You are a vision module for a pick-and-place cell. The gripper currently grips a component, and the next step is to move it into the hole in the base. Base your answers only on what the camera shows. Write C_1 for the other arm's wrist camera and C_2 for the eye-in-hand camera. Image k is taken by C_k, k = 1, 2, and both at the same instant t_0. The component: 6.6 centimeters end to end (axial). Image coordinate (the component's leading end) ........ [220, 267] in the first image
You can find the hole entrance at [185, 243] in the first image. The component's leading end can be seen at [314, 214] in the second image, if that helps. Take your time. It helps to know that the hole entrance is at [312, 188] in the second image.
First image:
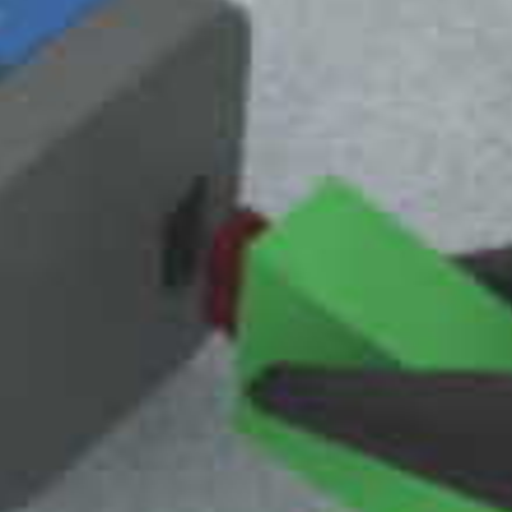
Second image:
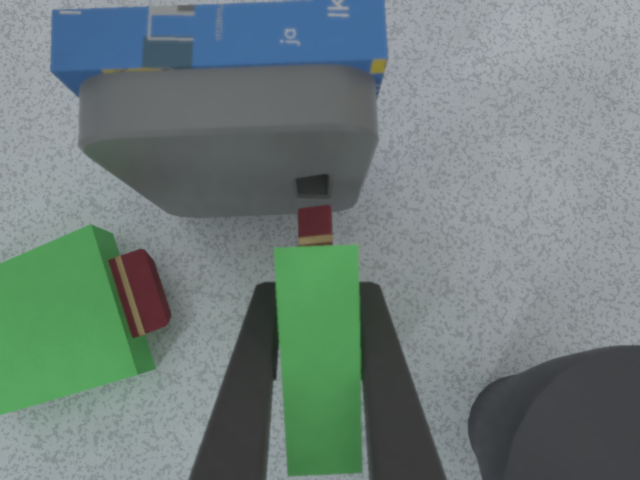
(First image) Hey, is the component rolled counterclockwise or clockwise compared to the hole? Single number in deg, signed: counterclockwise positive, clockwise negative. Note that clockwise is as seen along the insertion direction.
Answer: 0
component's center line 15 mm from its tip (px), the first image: [289, 317]
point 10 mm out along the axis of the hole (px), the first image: [229, 275]
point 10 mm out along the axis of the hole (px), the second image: [314, 221]
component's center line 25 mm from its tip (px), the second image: [317, 301]
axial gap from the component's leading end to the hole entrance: 7.9 mm
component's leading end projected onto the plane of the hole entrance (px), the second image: [313, 188]
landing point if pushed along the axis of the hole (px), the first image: [186, 242]
